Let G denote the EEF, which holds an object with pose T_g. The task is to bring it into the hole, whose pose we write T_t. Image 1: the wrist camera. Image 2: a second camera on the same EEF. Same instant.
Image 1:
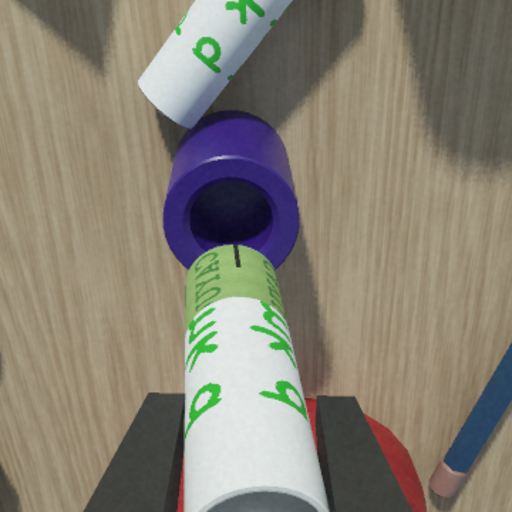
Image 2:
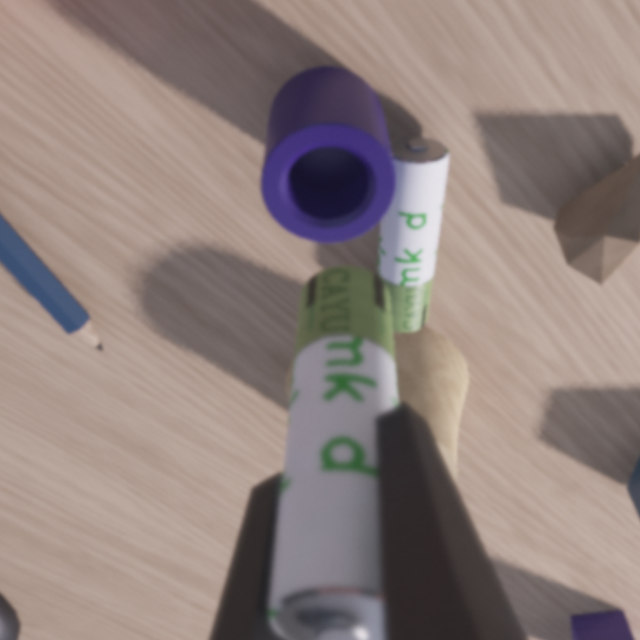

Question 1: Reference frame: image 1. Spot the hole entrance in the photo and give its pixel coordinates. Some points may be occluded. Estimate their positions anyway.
x=231, y=224

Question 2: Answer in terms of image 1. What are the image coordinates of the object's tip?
x=231, y=286

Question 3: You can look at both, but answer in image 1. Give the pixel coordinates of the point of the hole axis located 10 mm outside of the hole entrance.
x=231, y=246

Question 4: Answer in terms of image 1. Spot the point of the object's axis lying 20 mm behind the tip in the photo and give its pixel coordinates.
x=239, y=360

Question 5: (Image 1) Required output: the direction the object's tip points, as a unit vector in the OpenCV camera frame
[-0.08, -0.59, 0.81]

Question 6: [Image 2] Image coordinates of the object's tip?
x=344, y=299

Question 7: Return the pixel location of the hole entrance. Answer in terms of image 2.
x=327, y=187

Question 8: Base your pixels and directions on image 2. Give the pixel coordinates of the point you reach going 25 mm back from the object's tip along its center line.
x=343, y=424

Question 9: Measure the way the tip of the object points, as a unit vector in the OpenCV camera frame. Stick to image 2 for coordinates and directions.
[0.07, -0.62, 0.78]

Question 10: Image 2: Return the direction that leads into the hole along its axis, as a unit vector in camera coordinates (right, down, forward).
[0.03, -0.59, 0.80]

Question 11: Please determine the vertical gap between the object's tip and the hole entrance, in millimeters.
31.8

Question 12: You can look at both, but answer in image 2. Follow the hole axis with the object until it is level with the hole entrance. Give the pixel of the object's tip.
x=338, y=199

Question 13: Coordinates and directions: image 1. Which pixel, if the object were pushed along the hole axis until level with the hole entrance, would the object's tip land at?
x=231, y=207

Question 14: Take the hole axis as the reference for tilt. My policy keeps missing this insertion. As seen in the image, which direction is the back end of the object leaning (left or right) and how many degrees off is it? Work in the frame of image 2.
Left, 3 degrees

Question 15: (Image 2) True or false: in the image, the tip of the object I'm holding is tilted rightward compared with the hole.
True

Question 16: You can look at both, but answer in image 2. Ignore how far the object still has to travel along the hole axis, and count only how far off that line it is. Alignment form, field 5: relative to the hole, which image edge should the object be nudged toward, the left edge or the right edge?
Left edge

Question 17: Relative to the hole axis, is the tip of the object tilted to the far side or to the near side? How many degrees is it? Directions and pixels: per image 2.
2° to the near side

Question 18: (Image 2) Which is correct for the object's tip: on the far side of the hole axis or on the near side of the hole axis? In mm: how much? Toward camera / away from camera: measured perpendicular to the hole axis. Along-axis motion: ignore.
3.0 mm to the far side
